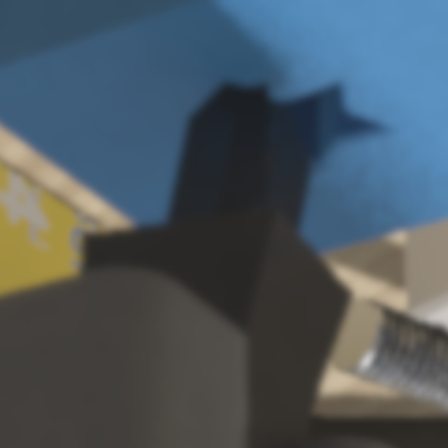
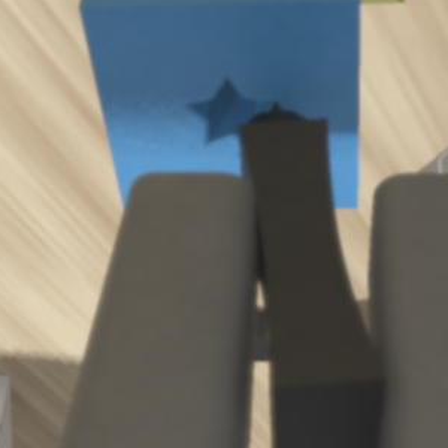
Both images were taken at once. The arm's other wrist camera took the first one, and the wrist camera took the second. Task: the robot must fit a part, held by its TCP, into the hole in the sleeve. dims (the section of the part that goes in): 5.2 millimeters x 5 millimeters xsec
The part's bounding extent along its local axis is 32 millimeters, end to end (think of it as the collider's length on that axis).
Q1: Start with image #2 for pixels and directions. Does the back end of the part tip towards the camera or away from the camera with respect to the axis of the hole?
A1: towards
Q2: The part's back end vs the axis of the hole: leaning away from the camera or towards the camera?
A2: towards
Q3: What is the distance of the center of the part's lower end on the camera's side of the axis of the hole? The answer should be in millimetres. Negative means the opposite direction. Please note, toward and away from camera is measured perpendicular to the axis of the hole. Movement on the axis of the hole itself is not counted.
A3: 0.6
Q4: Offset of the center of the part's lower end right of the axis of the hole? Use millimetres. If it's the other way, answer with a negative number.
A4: 3.4
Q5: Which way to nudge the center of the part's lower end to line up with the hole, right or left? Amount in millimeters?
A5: 3.4 mm left
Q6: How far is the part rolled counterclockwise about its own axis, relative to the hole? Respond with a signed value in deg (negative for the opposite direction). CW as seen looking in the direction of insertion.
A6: -2
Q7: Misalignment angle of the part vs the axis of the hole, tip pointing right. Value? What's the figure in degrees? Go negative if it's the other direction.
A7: -6
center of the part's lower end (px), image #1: (252, 98)
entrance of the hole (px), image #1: (301, 127)
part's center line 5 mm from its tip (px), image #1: (228, 213)
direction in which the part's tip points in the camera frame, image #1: [0.18, -0.92, 0.34]
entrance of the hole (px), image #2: (230, 116)
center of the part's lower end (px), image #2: (275, 117)
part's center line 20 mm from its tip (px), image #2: (303, 289)
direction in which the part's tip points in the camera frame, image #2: [-0.09, -0.69, 0.72]
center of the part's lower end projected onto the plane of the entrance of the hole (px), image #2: (275, 113)
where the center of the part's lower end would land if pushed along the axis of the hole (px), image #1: (252, 89)
